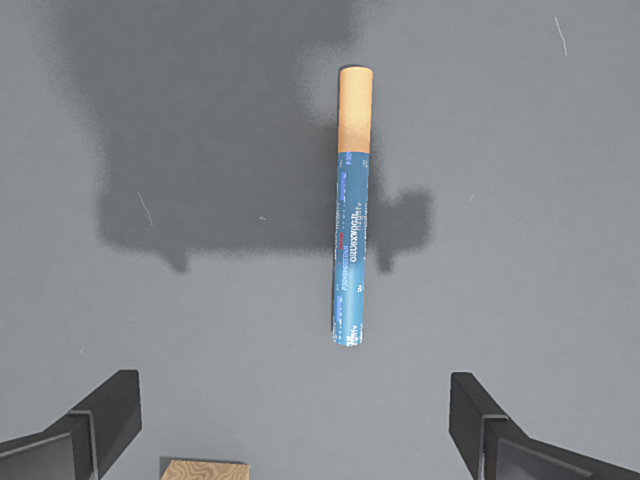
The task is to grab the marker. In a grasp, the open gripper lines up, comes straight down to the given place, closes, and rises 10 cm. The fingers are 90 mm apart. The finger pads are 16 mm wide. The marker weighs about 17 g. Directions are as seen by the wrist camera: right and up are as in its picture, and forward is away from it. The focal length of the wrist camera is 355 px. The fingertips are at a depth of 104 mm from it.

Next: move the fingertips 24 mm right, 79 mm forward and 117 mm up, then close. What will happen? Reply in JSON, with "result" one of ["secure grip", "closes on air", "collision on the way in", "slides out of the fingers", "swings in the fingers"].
{"result": "secure grip"}

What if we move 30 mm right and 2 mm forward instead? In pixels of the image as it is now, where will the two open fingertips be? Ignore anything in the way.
(243, 397) and (548, 400)

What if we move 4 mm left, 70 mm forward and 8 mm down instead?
(204, 351) and (387, 352)
